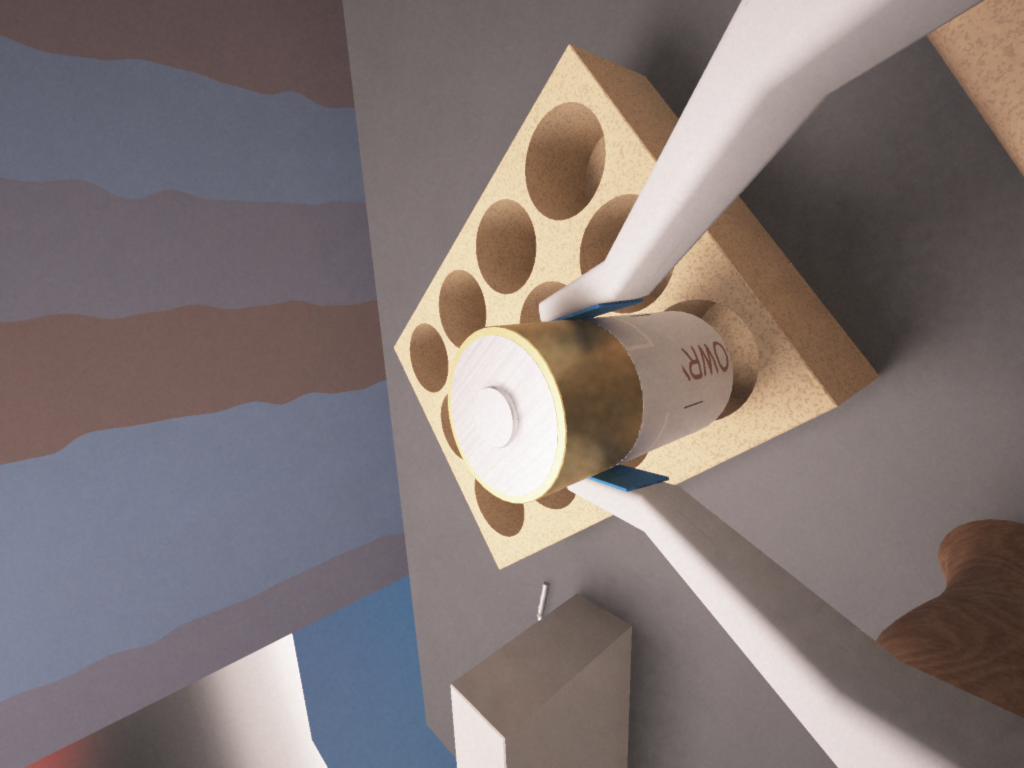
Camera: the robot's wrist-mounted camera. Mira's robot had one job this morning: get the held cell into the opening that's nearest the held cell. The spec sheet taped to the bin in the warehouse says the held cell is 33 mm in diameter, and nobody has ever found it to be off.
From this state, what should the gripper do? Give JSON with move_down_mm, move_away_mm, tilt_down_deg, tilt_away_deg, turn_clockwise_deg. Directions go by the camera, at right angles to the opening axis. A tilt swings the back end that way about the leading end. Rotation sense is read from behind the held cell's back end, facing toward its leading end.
{"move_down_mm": -1.2, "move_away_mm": 0.1, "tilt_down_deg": 2, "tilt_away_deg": 0, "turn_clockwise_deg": 0}
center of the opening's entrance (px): (694, 361)
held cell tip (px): (671, 373)
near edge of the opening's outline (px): (755, 342)
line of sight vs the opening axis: 29 deg
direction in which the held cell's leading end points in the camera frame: [0.74, -0.16, 0.66]
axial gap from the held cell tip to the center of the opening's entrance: 13 mm
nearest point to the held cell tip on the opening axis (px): (670, 369)
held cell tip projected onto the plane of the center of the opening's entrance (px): (696, 365)
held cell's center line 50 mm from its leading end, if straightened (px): (541, 414)
